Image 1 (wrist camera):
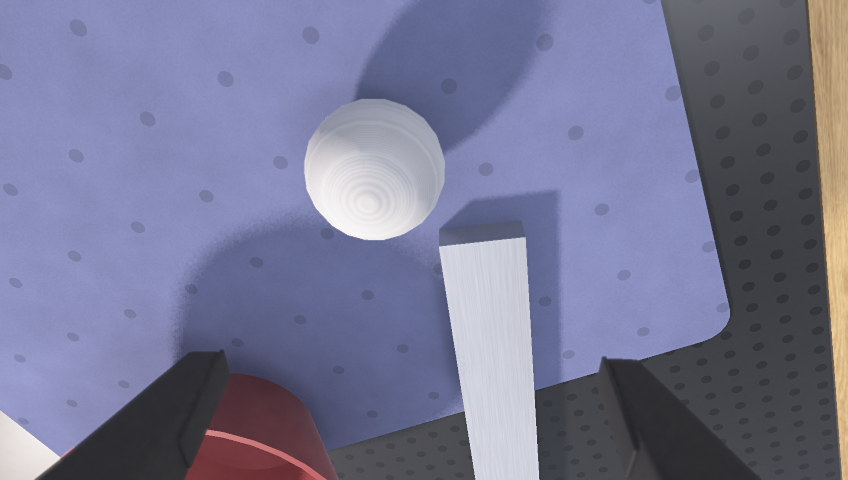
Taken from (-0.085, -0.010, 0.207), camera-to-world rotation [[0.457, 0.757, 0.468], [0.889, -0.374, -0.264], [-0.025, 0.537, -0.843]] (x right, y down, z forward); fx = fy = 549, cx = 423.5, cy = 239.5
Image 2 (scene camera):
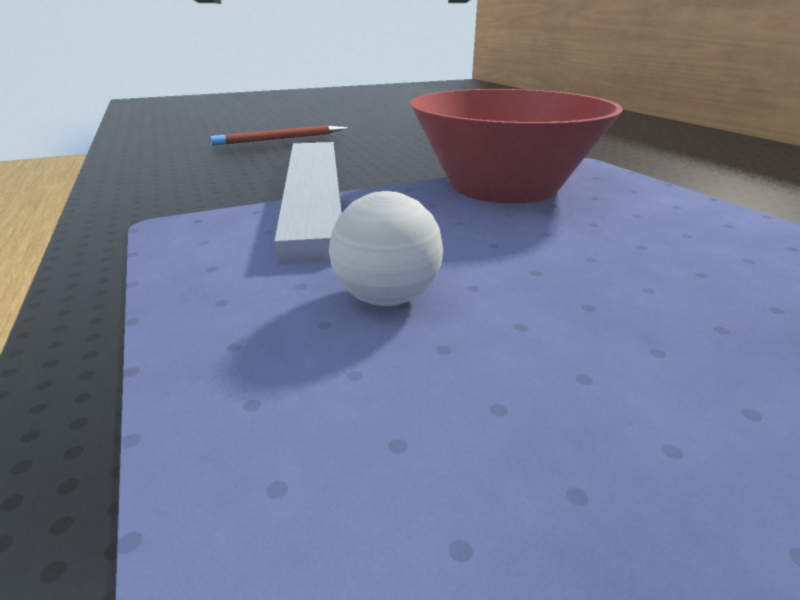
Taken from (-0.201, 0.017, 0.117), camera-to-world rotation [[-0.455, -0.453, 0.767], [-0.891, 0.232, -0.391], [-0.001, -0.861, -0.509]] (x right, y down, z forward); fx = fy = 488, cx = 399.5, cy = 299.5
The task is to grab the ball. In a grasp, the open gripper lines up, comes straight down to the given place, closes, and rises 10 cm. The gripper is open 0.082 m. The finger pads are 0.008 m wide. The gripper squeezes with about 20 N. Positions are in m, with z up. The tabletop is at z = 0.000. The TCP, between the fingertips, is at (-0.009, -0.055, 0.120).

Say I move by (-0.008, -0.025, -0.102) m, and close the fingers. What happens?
It's held firmly, and lifts cleanly.
